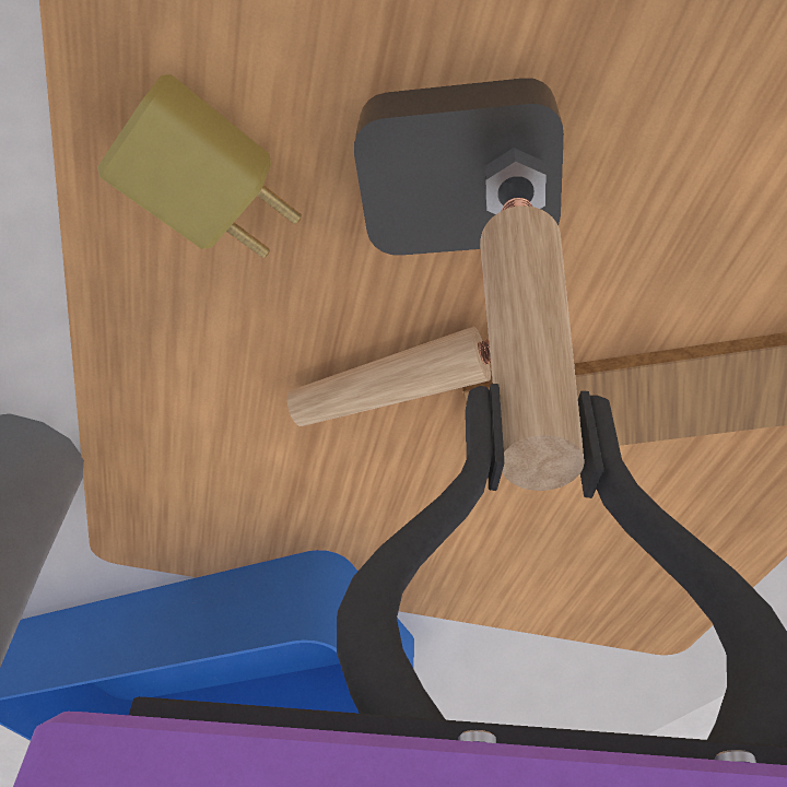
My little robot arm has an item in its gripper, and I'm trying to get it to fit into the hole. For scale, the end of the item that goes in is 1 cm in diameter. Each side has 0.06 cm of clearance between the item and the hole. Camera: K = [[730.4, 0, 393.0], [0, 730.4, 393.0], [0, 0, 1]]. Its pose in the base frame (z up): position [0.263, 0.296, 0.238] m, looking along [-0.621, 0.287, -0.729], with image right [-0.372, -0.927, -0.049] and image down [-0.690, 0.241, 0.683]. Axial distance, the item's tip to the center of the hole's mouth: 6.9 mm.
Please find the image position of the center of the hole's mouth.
(515, 193)
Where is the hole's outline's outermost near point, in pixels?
(513, 176)
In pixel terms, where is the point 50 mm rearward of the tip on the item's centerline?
(526, 309)
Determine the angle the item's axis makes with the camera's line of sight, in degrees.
29°
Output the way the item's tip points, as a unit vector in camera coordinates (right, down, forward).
[0.08, -0.68, 0.73]
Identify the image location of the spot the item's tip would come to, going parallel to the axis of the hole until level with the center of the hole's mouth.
(515, 200)
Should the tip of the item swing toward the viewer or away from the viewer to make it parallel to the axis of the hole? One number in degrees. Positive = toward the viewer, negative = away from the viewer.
1
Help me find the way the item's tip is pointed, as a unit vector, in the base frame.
[-0.02, -0.02, -1.00]
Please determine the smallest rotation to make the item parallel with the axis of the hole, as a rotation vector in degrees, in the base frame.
[1, -1, 0]
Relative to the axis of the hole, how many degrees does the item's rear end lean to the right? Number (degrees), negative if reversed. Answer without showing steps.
-1
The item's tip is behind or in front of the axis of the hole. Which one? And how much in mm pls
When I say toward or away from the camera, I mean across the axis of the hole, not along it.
behind, 2 mm
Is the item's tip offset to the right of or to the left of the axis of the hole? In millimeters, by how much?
0 mm
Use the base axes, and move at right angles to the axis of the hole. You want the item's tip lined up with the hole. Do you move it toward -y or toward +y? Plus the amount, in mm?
-y, 1 mm
